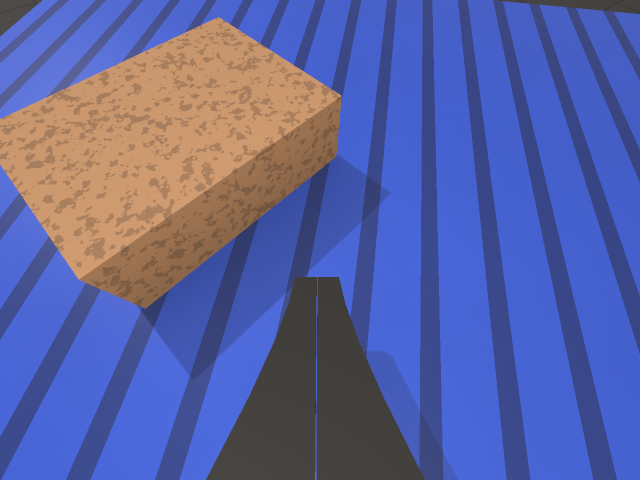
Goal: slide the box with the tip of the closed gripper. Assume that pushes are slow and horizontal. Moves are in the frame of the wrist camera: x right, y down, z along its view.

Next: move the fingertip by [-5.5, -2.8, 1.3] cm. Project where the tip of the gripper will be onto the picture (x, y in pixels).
[162, 208]

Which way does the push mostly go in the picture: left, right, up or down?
left

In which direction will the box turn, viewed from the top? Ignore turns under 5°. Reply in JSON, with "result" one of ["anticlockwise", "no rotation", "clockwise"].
{"result": "clockwise"}

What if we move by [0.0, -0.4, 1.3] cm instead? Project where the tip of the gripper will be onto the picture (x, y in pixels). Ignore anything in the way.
[317, 274]

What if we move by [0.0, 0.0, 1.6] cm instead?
[317, 283]
